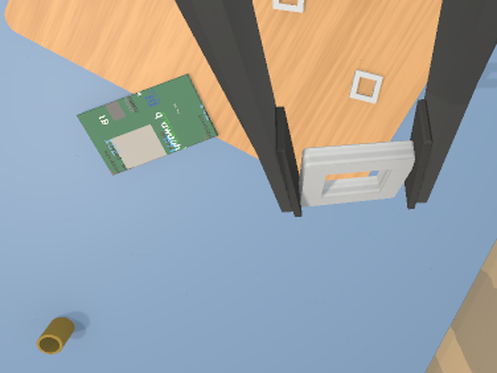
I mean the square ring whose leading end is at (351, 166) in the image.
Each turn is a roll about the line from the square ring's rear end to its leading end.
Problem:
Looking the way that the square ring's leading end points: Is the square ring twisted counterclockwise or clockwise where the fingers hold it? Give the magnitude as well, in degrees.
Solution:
Clockwise, 8°
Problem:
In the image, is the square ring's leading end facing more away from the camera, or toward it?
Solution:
Away
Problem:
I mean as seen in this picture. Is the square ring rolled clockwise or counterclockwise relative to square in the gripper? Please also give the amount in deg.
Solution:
Clockwise, 8°
